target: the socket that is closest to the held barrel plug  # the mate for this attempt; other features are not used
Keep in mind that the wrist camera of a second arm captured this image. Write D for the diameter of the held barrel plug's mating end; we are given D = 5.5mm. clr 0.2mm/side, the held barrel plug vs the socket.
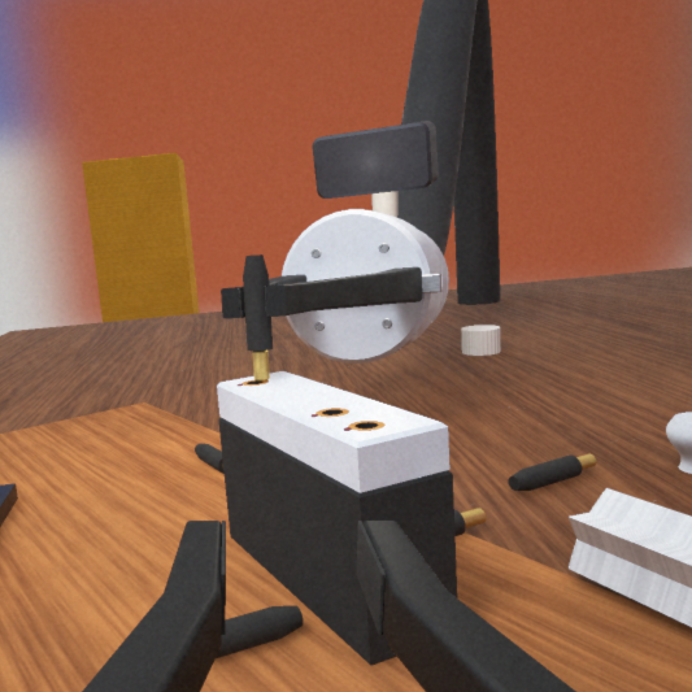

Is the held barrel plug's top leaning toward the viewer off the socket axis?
No
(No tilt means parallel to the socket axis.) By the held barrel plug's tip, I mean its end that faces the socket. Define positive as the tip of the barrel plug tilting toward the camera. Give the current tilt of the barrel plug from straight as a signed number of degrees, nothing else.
4
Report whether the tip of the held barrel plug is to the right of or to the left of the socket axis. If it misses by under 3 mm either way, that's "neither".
neither
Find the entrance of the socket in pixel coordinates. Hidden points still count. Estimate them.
[255, 382]
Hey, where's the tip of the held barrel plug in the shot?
[262, 380]
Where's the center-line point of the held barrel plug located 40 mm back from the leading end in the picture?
[255, 264]
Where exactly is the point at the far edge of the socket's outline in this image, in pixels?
[255, 380]
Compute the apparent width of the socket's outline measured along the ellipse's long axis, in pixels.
17 px
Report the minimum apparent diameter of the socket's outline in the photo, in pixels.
4 px
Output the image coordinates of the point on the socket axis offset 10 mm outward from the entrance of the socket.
[252, 354]
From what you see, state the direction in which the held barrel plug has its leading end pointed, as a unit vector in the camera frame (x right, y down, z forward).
[0.07, 0.99, 0.12]
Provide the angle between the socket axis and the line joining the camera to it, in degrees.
78°
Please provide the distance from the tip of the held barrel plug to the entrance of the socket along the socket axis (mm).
0 mm
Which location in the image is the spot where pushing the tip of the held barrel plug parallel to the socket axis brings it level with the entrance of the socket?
[262, 381]
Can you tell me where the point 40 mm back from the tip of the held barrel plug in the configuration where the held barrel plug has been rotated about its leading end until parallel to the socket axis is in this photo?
[251, 265]
